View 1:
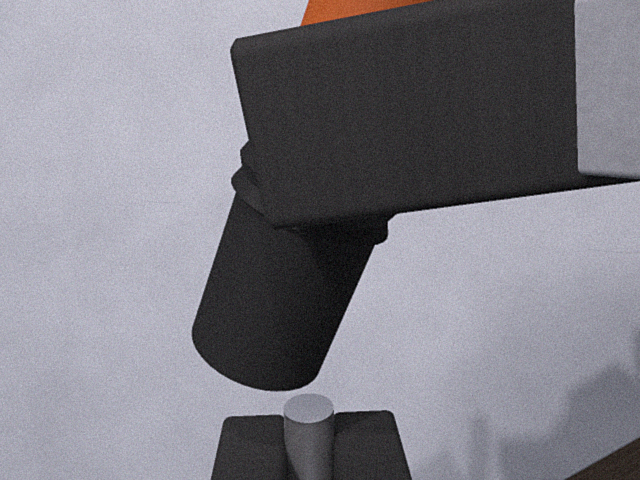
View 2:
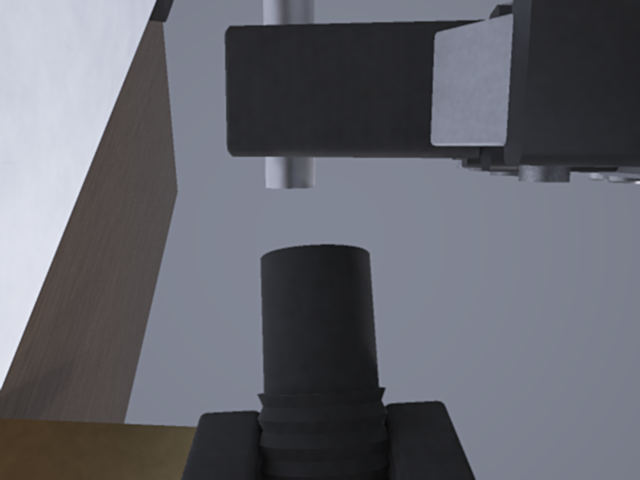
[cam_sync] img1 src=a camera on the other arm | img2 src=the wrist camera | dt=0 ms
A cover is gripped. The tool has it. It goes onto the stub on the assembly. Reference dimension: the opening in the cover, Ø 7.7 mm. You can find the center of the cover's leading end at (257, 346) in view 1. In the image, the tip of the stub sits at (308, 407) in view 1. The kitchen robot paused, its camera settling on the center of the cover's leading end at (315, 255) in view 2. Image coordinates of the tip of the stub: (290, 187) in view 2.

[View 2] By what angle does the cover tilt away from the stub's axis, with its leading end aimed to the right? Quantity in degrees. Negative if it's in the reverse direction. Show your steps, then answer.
Leading end at (315, 255)
30 mm back along its center line: (324, 456)
If it were straight, that would be at (315, 432)
The difference has a component of 7.3 px to the right
At about 6.36 px/mm, that's 7.3 / 6.36 = 1.1 mm
Its rear end leans asin(1.1 / 30) = 2° that way, so its leading end points to the left
=> -2
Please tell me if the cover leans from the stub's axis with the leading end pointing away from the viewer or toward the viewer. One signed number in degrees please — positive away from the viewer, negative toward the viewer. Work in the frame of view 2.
22
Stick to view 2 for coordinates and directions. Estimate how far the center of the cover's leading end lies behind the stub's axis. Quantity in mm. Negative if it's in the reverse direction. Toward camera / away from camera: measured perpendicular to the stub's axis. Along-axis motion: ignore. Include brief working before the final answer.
View 2: leading end at (315, 255), stub at (290, 187)
View 1: leading end at (257, 346), stub at (308, 407)
Let g be the gap along the axis, d the offset away from view 2's camera, and s the offset to the right in view 2
s ≈ 3.7 mm
In view 2 it looks 10.9 mm out along the axis: 1.0 g - 0.06 d = 10.9
In view 1 it looks -6.4 mm across the axis (right is positive): -0.99 d - 0.16 s = -6.4
Solving: g = 11.3 mm, d = 5.9 mm
=> 5.9
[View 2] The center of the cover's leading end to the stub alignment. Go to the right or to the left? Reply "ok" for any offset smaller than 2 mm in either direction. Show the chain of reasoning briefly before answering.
Leading end at (315, 255), stub at (290, 187)
Gap along the axis ≈ 11.2 mm
Pushed straight on, it lands at (314, 184)
Its miss has a component of 24.5 px to the right
Scale that way ≈ 6.65 px/mm
Offset = 24.5 / 6.65 = 3.7 mm
=> Left
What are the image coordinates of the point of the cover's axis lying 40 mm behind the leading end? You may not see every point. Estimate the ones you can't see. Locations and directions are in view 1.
(374, 39)
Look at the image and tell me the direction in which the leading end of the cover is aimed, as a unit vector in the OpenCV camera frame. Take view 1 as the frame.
[-0.35, 0.87, 0.36]
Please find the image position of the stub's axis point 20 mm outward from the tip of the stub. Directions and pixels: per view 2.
(291, 320)
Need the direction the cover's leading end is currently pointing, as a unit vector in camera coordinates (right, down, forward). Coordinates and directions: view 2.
[-0.05, -0.97, 0.22]
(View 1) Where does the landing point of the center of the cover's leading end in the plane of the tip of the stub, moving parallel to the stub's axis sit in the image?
(261, 421)
